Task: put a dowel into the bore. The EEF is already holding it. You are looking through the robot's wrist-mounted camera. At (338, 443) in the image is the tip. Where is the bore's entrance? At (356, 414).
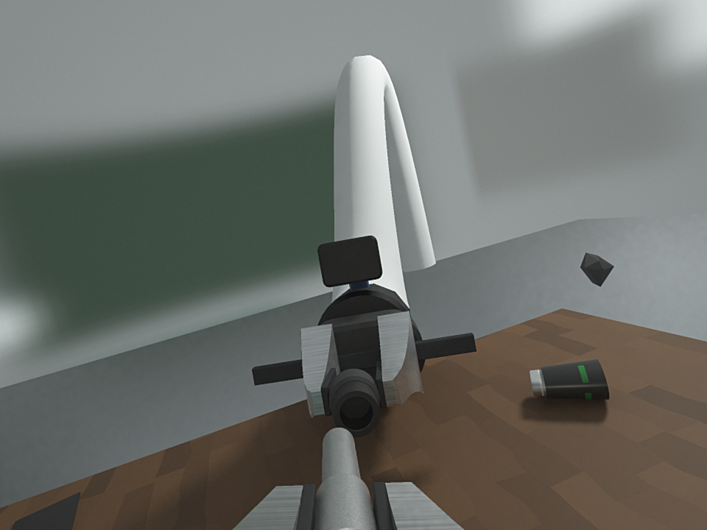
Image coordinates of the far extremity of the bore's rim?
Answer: (357, 430)

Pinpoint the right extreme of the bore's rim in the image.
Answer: (372, 412)

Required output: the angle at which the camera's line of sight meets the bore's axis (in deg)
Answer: 20

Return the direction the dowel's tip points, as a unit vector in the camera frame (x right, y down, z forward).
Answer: [-0.07, 0.04, 1.00]

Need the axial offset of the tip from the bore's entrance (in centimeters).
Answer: 2.11

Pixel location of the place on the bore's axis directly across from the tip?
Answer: (360, 442)

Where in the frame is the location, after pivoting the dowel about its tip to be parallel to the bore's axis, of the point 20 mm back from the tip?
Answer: (339, 482)

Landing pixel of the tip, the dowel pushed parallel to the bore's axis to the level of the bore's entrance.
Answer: (338, 415)

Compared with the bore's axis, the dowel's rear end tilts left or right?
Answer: Right

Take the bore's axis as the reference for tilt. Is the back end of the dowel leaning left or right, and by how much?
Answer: Right, 2°

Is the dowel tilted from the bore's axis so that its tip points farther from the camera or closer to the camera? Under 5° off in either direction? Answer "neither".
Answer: neither

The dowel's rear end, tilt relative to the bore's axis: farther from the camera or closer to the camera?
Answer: Closer
